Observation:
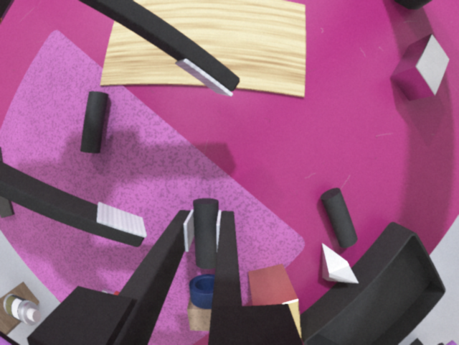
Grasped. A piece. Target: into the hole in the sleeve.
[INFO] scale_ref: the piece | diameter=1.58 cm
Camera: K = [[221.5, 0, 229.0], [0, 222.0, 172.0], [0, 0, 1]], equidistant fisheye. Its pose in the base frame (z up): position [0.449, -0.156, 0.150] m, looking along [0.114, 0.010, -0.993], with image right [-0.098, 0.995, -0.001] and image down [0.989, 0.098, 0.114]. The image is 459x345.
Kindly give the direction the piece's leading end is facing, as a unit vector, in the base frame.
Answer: [1.00, 0.09, 0.00]
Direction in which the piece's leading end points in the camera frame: [-0.01, 0.99, 0.12]
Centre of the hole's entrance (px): [207, 283]
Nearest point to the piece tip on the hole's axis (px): [206, 267]
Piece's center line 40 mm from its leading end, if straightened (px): [204, 206]
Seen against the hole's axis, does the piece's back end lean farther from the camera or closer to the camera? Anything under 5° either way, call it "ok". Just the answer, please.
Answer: ok
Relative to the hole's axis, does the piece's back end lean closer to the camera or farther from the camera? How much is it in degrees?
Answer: 0°
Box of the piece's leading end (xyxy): [195, 257, 219, 269]
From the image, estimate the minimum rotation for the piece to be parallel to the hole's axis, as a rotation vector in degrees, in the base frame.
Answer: [0, 0, 1]
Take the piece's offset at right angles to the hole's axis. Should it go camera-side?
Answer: Yes.
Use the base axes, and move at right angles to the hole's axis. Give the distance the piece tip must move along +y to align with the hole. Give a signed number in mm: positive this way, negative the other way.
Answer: -0.4
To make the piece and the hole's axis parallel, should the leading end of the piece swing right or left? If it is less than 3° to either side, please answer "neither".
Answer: neither
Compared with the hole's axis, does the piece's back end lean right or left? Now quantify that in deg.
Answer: Right, 1°
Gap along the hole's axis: 13.2 mm
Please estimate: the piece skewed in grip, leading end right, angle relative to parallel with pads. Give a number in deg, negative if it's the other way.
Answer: 0
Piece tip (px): [207, 263]
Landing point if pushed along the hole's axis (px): [208, 279]
